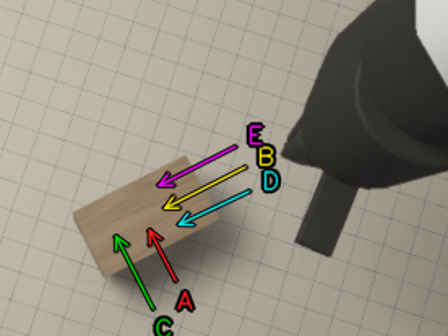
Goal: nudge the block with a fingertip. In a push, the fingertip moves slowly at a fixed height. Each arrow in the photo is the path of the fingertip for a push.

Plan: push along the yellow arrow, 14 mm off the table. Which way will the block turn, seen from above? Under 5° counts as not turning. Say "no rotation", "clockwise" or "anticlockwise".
no rotation
